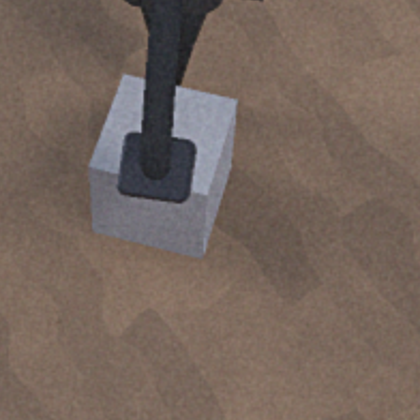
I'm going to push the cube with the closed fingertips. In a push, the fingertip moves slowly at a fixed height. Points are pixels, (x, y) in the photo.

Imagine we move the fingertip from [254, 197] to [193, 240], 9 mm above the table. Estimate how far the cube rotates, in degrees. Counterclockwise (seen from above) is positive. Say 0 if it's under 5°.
-25

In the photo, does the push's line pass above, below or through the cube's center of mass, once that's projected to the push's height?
Below it

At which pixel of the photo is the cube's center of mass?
[163, 167]
